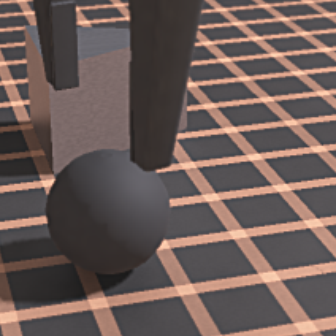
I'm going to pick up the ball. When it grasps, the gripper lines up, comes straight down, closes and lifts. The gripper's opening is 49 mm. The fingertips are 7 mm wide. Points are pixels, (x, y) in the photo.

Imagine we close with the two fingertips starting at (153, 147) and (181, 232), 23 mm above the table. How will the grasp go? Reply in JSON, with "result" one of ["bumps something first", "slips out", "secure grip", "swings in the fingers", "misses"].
{"result": "slips out"}
